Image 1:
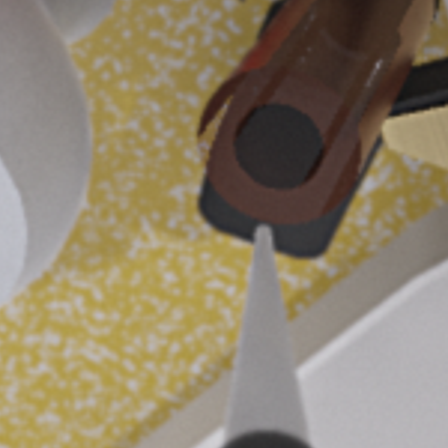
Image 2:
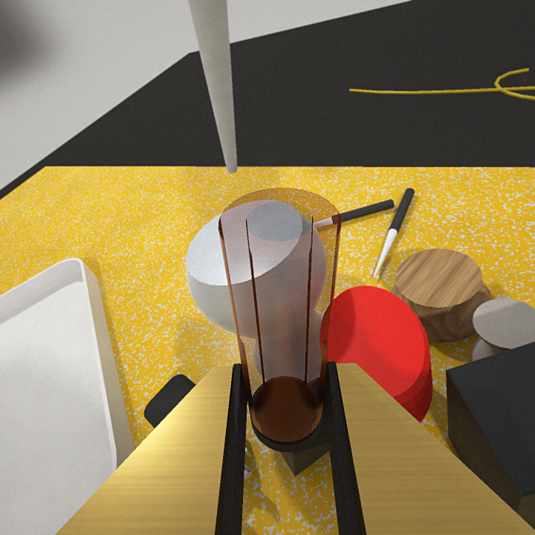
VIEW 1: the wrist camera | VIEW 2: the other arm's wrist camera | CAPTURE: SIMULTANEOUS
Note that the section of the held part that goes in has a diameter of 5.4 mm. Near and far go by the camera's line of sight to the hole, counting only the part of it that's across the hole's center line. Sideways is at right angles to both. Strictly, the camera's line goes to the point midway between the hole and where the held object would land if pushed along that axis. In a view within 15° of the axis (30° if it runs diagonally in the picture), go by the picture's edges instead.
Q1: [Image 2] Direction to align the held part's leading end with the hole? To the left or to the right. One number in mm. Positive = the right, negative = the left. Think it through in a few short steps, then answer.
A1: Tip at [232, 169], hole at [279, 220]
Gap along the axis ≈ 5.6 mm
Pushed straight in, it lands at [237, 213]
Its miss has a component of 41.0 px to the left
Scale that way ≈ 8.75 px/mm
Offset = 41.0 / 8.75 = 4.7 mm
Answer: 4.7

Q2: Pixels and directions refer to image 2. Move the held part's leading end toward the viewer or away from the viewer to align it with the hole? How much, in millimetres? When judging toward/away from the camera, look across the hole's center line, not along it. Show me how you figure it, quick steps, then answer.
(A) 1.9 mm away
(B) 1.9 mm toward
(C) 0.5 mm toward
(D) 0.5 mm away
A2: Image 2: tip at [232, 169], hole at [279, 220]
Image 1: tip at [263, 231], hole at [278, 147]
Let g be the gap along the axis, d the offset away from image 2's camera, and s the offset to the right in image 2
s ≈ -4.7 mm
In image 2 it looks 5.5 mm out along the axis: 0.81 g + 0.59 d + 0.04 s = 5.5
In image 1 it looks 2.6 mm across the axis (right is positive): -0.6 d - 0.8 s = 2.6
Solving: g = 5.6 mm, d = 1.9 mm
Answer: B

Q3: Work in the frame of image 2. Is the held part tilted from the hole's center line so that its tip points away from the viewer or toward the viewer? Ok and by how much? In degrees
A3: Away, 15°
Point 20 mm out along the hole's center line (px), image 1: [213, 248]
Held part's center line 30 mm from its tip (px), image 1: [265, 387]
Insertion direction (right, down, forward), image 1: [0.28, -0.40, 0.87]
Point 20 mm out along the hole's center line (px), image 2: [272, 8]
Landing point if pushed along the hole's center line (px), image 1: [279, 204]

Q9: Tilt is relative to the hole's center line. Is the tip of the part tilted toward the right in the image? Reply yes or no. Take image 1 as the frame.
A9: no

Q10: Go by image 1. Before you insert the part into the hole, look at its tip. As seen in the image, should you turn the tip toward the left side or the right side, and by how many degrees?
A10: The right side, 9 degrees

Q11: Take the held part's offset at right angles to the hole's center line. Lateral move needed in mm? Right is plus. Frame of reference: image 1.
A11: -2.5 mm

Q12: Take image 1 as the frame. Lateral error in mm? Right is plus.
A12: 2.5 mm
